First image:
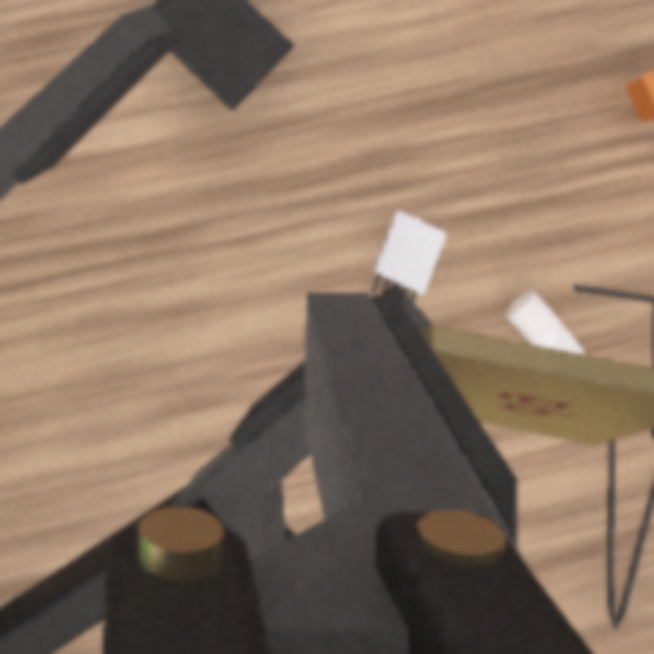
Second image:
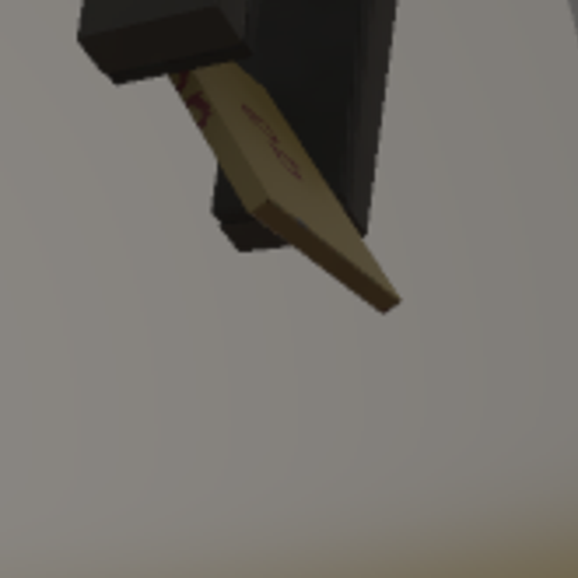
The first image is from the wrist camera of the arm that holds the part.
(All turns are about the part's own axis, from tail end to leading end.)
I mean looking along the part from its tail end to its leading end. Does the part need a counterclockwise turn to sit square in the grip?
Yes
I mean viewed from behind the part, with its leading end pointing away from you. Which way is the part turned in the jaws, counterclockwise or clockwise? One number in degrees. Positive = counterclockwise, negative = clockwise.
-10
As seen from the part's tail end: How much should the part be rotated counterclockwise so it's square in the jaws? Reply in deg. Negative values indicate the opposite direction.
10
